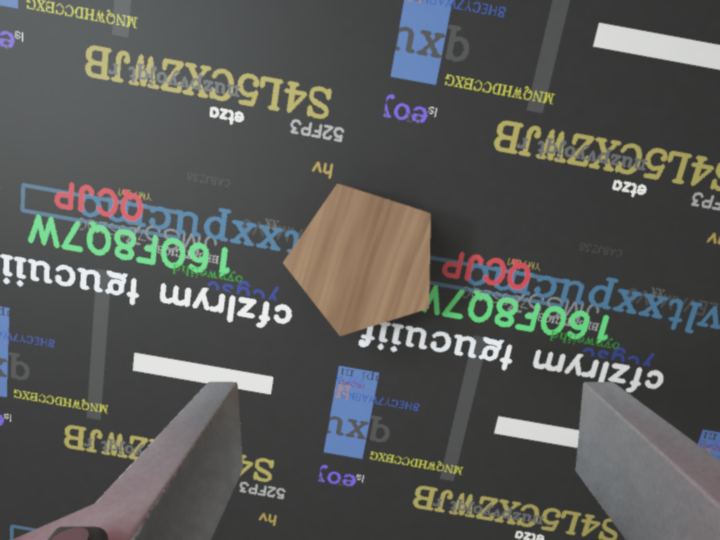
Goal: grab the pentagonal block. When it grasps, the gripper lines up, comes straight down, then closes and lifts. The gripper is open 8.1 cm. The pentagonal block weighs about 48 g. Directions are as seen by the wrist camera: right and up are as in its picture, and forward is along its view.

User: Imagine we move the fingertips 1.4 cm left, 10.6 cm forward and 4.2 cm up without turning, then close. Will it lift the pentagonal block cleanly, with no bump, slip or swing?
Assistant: Yes
